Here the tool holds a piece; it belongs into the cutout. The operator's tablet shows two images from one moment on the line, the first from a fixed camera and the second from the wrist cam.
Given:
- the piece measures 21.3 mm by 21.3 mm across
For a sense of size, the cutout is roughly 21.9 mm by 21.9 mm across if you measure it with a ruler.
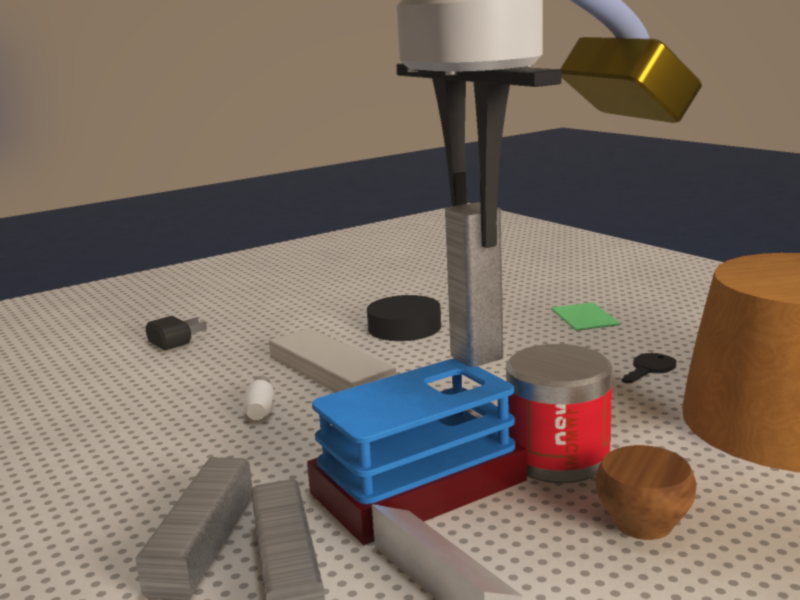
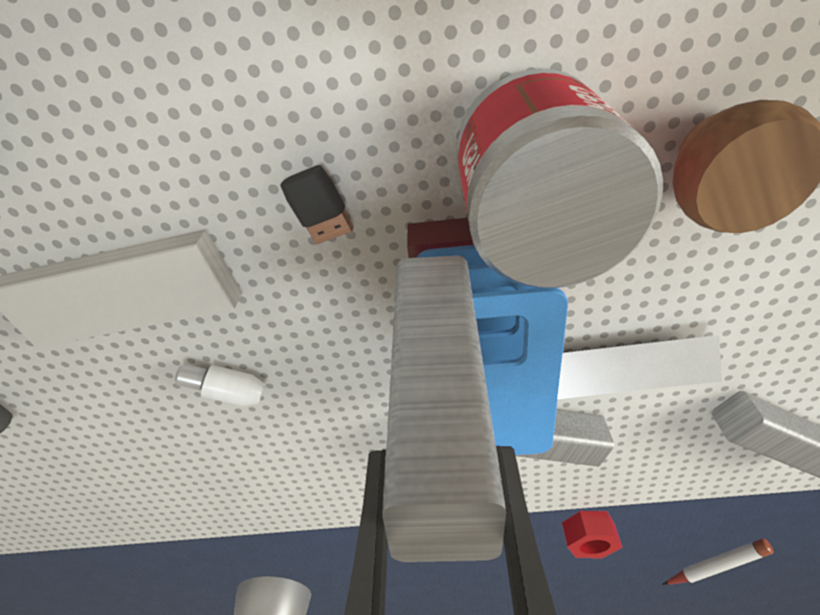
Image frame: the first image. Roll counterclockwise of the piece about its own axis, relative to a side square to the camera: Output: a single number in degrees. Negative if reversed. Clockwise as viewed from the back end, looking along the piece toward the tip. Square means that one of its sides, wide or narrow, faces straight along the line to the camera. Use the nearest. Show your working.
Across its tip, its midline runs from (459, 361) to (494, 351)
Square to the camera, that would run from (455, 357) to (497, 356)
So it's rolled about 33° counterclockwise
Final answer: 33
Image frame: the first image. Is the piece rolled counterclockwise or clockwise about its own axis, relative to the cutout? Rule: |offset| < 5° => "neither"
neither
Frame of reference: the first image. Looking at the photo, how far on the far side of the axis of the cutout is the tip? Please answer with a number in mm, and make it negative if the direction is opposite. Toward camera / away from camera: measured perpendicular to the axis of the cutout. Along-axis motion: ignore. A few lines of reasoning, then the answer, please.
The first image: tip at (476, 356), cutout at (454, 381)
The second image: tip at (432, 286), cutout at (492, 343)
Let g be the gap along the axis, d the offset away from the first image's camera, and s the offset to the right in the first image
s ≈ 11.5 mm
In the first image it looks 12.3 mm out along the axis: 0.91 g + 0.41 d - 0.01 s = 12.3
In the second image it looks -20.5 mm out along the axis: 0.69 g - 0.48 d - 0.54 s = -20.5
Solving: g = 0.1 mm, d = 30.0 mm
Final answer: 30.0
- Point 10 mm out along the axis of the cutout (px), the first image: (453, 362)
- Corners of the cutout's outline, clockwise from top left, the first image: (422, 379), (459, 368), (486, 383), (448, 395)
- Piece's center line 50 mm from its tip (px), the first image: (474, 262)
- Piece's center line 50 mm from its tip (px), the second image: (439, 415)
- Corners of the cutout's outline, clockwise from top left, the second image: (458, 322), (526, 316), (524, 363), (462, 368)
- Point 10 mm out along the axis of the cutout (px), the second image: (496, 364)
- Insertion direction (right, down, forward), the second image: [0.01, -0.62, 0.78]
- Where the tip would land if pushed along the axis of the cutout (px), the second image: (432, 286)
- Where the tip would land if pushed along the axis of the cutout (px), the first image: (476, 356)
